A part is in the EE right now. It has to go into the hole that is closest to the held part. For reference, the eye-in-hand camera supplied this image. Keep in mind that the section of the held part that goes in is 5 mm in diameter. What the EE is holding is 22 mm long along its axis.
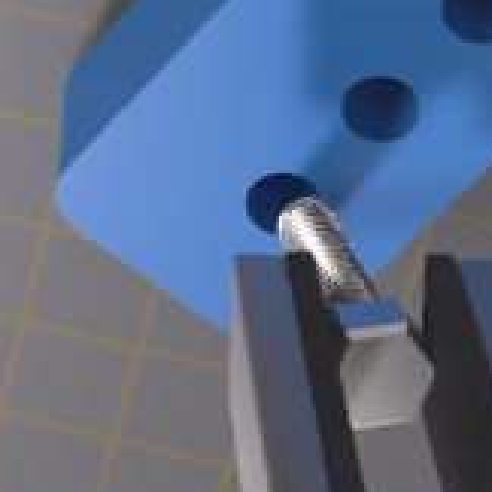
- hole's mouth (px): (283, 204)
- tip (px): (307, 224)
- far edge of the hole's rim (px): (286, 235)
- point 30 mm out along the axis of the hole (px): (304, 486)
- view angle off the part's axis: 32°
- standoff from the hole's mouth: 2 mm

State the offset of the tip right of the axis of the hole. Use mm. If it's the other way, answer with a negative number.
+2

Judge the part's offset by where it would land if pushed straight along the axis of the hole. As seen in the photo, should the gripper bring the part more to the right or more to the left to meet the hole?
It should bring it more to the left.

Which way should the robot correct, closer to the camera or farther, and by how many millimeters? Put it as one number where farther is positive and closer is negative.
-1 mm

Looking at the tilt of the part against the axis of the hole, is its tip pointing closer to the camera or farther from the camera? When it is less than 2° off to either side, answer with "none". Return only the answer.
farther

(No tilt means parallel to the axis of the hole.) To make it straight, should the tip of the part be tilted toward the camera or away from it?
The tip should be tilted 8° toward the camera.

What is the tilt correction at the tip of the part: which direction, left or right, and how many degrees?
Right, 12°
